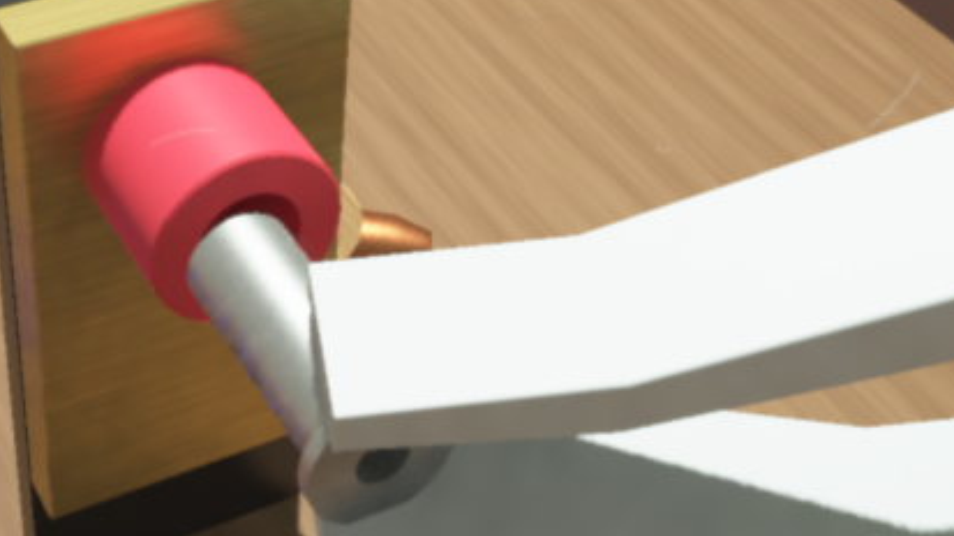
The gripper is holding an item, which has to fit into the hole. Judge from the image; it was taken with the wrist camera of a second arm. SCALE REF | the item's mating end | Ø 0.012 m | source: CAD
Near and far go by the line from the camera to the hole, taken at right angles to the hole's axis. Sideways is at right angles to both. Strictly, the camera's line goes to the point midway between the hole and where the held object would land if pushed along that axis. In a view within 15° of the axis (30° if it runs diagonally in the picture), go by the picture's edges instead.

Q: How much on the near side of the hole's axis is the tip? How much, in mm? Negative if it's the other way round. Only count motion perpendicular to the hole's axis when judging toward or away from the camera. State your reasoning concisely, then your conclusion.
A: Tip at (238, 259), hole at (249, 240)
Gap along the axis ≈ 9.4 mm
Pushed straight in, it lands at (201, 208)
Its miss has a component of 54.1 px to the near side
Scale that way ≈ 6.11 px/mm
Offset = 54.1 / 6.11 = 8.9 mm
Final answer: 8.9

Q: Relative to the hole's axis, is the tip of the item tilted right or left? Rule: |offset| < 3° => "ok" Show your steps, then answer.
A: Tip at (238, 259)
30 mm back along its center line: (374, 449)
If it were straight, that would be at (374, 449)
The difference has a component of 0.0 px left
At about 10.52 px/mm, that's 0.0 / 10.52 = 0.0 mm
Its rear end leans asin(0.0 / 30) = 0° that way
Final answer: ok

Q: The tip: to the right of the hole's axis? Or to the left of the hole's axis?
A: left

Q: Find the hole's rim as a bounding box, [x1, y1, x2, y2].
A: [196, 193, 300, 287]

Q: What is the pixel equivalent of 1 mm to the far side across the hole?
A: 5.9
